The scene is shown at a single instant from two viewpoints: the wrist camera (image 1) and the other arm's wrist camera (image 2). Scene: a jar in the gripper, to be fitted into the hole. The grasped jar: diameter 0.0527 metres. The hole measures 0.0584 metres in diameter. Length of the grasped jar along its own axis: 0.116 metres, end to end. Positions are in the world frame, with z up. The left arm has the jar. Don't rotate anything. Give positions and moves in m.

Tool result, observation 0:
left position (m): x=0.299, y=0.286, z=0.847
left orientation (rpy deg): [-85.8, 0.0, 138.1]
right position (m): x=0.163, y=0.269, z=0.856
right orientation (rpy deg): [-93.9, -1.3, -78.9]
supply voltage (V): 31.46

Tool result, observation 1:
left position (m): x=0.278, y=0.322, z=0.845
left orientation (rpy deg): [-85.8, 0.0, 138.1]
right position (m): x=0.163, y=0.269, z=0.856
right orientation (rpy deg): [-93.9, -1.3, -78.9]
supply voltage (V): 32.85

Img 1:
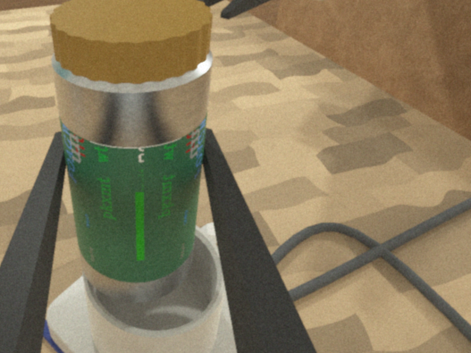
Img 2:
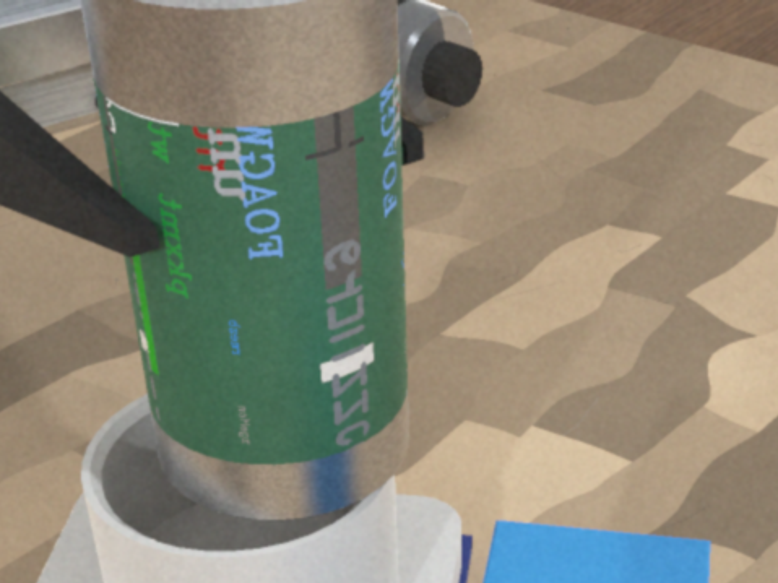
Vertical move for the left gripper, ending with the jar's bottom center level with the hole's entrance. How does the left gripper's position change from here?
x=0.000, y=0.000, z=-0.002

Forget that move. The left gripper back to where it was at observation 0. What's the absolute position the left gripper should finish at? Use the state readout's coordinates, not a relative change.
x=0.299, y=0.286, z=0.847

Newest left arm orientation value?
[-85.8, 0.0, 138.1]
